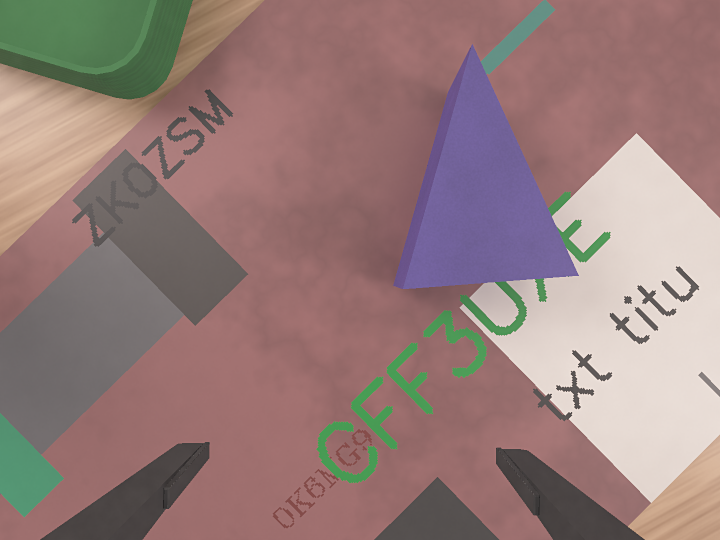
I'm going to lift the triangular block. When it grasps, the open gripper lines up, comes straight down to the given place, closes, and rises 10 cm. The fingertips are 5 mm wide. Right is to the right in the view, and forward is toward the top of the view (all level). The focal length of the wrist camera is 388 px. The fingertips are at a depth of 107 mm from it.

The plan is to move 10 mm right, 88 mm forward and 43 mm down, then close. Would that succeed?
No.

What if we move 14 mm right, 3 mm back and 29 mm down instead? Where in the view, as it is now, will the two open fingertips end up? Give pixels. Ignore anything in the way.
[279, 421] and [504, 425]

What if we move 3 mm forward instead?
[210, 438] and [495, 444]

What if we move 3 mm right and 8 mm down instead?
[230, 436] and [495, 442]

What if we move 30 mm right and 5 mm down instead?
[320, 442] and [593, 447]
